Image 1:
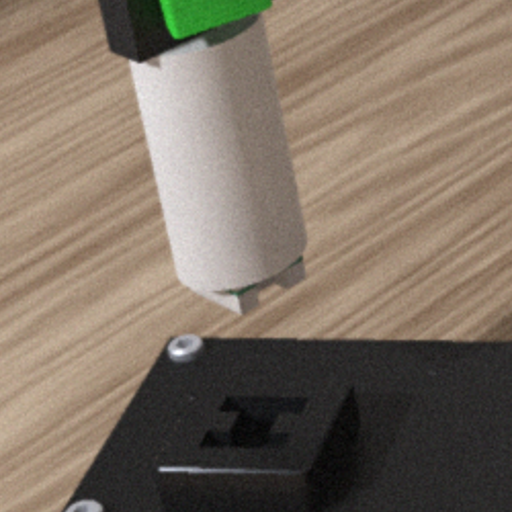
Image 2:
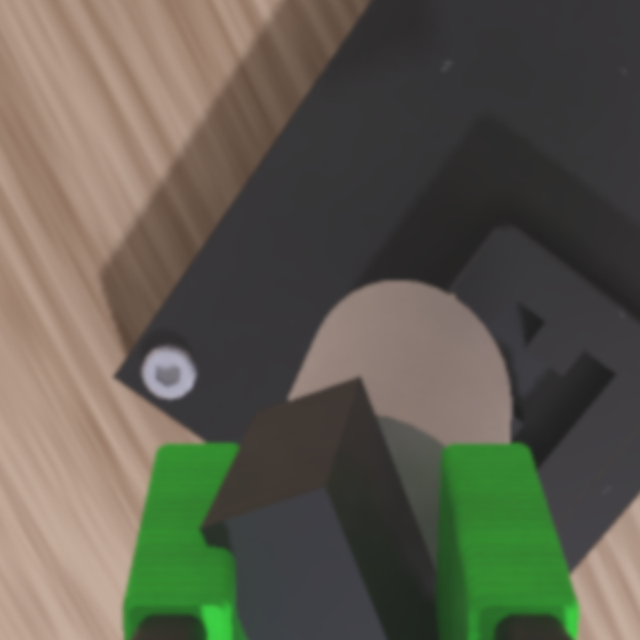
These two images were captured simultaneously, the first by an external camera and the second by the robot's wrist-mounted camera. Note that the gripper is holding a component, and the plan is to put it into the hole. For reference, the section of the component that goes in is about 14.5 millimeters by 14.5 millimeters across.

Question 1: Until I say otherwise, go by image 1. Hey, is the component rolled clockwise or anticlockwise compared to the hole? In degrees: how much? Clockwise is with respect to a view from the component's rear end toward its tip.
33° clockwise
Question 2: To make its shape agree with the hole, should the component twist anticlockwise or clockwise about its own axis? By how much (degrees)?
33° anticlockwise
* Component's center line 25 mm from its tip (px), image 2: (396,451)
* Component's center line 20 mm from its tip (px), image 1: (228,186)
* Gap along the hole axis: 19.0 mm
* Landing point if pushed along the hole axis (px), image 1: (267,376)
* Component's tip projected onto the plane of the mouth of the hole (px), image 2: (419,333)
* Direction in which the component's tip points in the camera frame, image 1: [0.11, 0.90, 0.42]
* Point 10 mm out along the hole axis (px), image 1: (244,373)
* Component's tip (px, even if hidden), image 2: (412,377)
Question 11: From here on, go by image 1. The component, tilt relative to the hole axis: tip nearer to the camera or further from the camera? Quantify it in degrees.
1° nearer
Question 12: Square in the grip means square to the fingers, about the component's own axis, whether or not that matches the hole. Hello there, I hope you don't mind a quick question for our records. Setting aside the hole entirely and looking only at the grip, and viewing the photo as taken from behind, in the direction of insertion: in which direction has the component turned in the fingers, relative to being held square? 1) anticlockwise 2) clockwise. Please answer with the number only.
1
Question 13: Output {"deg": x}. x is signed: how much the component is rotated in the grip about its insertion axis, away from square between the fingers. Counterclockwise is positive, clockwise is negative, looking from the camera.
{"deg": 21}
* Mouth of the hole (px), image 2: (524,386)
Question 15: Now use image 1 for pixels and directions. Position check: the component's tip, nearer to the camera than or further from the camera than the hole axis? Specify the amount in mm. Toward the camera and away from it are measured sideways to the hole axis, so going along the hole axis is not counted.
13.5 mm further
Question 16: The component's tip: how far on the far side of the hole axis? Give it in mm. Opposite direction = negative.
+13.5
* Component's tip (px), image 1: (249,286)
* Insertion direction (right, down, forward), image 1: [0.09, 0.89, 0.44]
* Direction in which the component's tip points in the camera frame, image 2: [0.12, -0.38, 0.92]
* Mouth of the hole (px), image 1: (254,421)
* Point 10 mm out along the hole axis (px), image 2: (526,411)
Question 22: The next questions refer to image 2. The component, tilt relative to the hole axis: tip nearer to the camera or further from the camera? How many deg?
0°
